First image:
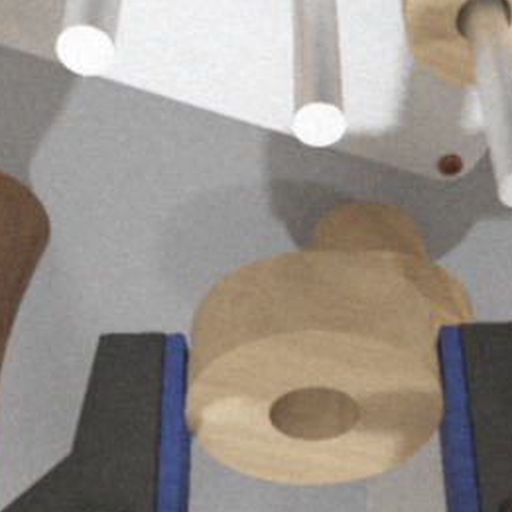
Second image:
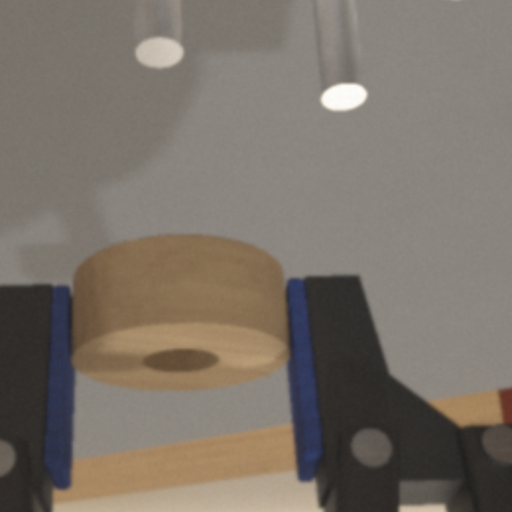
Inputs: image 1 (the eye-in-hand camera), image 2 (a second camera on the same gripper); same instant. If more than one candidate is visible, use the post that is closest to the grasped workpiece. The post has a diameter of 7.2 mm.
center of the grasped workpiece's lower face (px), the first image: [312, 335]
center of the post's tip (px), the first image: [319, 124]
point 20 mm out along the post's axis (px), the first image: [323, 223]
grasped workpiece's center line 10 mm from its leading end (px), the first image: [314, 402]
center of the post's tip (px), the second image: [159, 53]
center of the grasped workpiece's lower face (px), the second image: [178, 279]
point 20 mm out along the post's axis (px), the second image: [161, 167]
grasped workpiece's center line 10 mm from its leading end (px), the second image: [180, 348]
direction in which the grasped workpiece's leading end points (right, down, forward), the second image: [-0.03, -0.93, 0.36]
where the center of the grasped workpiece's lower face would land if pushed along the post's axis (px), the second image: [171, 48]
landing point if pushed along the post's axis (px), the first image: [306, 130]

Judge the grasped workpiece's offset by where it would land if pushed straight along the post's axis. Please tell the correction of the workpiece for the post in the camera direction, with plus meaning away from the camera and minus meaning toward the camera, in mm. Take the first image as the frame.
-1 mm

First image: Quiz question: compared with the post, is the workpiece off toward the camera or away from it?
Away from it
